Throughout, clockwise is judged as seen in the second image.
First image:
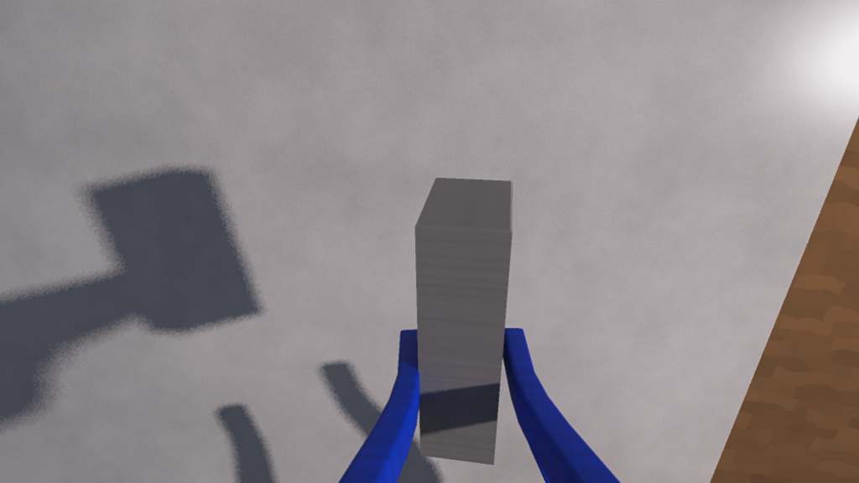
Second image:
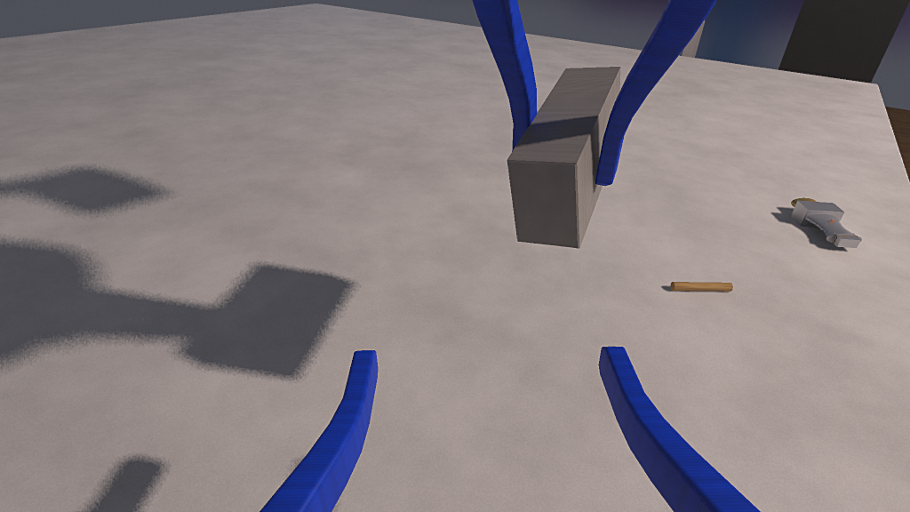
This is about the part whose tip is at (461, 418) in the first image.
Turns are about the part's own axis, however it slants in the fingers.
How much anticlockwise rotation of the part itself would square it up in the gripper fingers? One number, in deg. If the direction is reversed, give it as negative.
-9
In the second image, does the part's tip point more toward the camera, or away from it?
Toward
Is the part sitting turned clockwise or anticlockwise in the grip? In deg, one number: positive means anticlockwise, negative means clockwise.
9
